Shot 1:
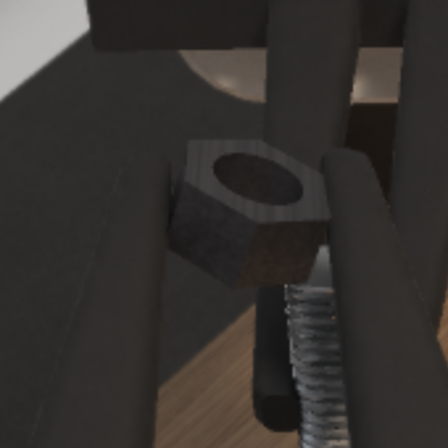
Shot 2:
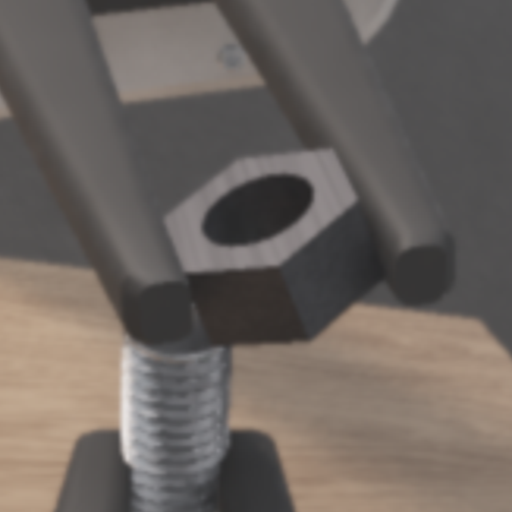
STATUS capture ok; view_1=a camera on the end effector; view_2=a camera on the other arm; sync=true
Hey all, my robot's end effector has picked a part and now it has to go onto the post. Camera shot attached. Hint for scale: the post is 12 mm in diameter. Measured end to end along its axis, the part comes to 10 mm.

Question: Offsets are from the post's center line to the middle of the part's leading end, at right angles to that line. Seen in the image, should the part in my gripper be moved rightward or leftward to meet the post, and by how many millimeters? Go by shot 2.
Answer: Leftward, 11.5 mm

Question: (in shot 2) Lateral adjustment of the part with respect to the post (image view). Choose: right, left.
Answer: Left

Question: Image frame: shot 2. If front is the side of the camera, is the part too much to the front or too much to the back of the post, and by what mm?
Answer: Too much to the back, 2.0 mm.

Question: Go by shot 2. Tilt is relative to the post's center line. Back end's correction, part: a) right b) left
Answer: a

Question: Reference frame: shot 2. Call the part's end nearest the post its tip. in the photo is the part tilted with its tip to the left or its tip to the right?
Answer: right

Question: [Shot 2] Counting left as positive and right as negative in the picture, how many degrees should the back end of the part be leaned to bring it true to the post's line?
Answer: -22°
